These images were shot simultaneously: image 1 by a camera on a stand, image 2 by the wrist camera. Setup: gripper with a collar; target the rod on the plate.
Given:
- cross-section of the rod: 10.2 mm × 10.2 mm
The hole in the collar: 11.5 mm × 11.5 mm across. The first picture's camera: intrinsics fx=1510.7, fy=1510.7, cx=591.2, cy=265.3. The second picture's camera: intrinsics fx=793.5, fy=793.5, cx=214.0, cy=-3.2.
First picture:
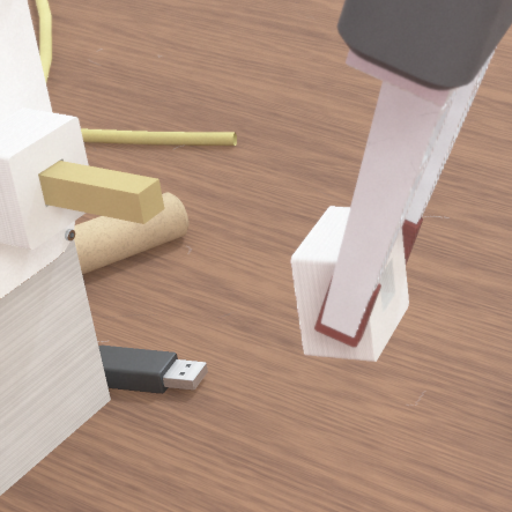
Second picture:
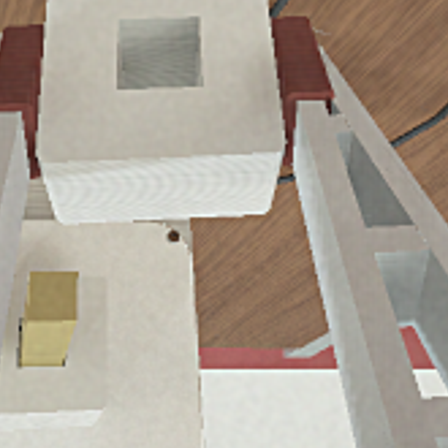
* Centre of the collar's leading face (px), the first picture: x=317, y=279
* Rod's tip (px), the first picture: x=151, y=201
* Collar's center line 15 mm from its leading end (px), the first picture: x=368, y=283
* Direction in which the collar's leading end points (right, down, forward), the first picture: [-0.98, -0.08, 0.18]
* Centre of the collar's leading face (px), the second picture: x=161, y=123
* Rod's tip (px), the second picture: x=53, y=296
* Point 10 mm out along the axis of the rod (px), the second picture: x=56, y=280
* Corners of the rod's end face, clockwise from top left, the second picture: x=29, y=271, x=78, y=271, x=77, y=320, x=26, y=321
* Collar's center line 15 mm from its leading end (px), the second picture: x=160, y=73
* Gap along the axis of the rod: 64 mm
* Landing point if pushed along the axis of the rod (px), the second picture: x=110, y=261
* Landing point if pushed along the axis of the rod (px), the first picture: x=130, y=241

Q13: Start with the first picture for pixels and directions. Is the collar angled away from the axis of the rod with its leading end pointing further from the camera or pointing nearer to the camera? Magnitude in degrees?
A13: Nearer, 9°

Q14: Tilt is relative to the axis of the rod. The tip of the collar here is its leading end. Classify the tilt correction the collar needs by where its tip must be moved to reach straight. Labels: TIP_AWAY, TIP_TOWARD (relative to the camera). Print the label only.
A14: TIP_AWAY

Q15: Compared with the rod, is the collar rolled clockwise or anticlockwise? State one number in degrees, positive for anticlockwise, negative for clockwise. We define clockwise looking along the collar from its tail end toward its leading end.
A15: -1

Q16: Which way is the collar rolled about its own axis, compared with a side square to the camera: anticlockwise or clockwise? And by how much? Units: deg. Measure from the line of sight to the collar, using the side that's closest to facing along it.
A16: Anticlockwise, 32°

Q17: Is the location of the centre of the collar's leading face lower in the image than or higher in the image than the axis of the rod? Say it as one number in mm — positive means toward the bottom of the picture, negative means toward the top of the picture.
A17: 13

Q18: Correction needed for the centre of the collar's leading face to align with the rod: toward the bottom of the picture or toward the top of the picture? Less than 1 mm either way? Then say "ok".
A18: Up

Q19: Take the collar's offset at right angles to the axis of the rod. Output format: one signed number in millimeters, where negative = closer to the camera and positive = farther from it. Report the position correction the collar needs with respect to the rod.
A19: 6

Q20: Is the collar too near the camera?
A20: Yes

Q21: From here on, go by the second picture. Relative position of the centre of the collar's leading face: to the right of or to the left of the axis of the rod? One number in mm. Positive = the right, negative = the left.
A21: 10

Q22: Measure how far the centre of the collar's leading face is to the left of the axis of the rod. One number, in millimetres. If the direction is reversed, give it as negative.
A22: -10
